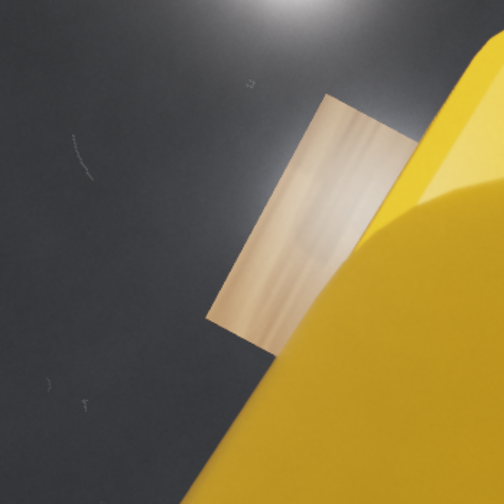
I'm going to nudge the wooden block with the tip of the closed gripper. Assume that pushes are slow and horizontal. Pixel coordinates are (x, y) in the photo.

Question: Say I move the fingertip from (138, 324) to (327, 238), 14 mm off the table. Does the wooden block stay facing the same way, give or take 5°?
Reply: No.
